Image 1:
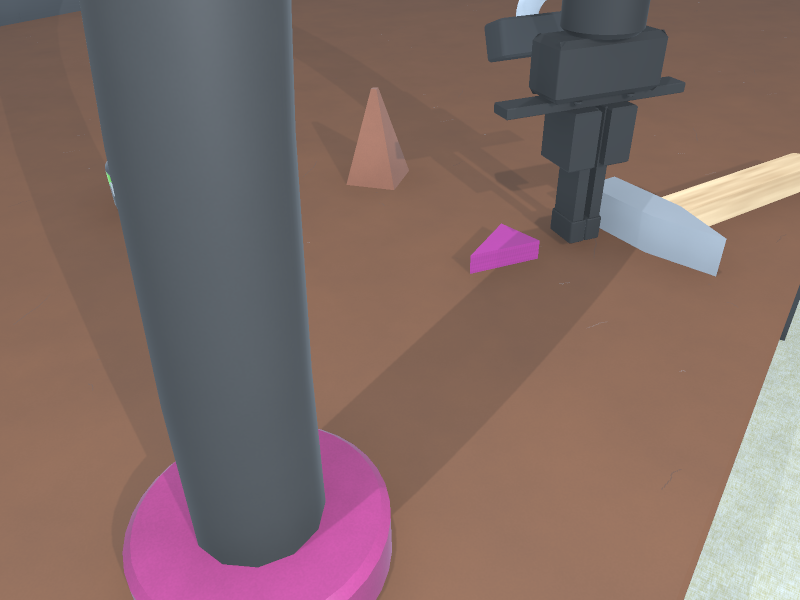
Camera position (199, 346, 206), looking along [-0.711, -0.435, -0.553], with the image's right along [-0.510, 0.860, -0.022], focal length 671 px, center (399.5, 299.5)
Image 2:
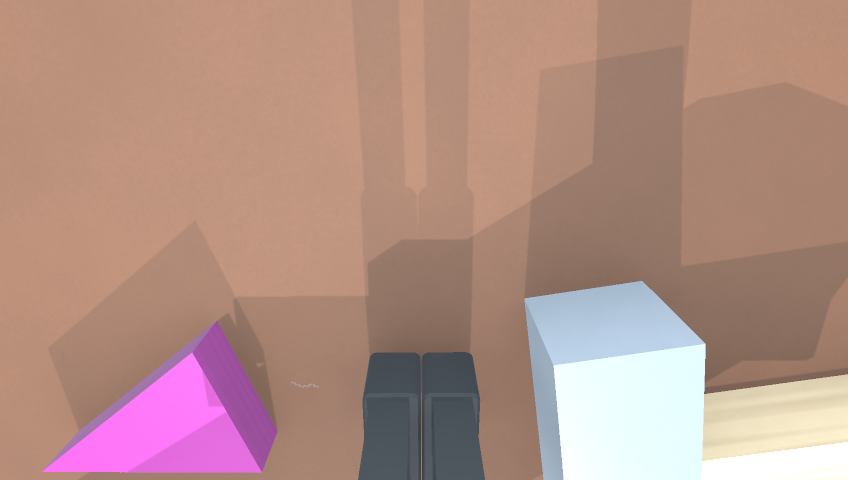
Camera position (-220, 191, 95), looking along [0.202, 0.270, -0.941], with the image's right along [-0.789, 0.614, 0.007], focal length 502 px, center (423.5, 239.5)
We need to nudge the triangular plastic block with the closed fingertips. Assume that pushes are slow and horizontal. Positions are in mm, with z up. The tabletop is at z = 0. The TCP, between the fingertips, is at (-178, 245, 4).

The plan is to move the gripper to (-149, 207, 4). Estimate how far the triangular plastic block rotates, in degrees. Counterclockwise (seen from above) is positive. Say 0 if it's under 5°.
18
